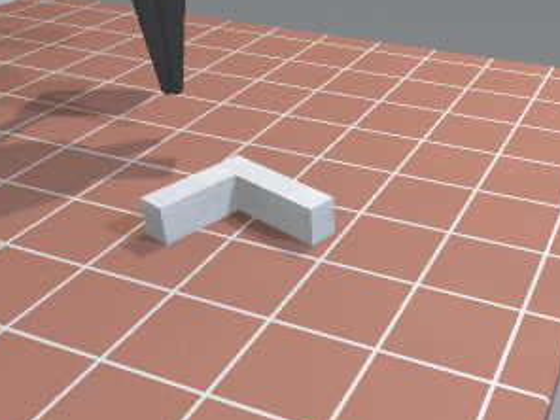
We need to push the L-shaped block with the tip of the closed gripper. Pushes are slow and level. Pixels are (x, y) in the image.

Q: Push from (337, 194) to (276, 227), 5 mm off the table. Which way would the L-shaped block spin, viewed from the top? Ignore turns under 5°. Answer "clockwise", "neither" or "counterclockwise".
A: clockwise
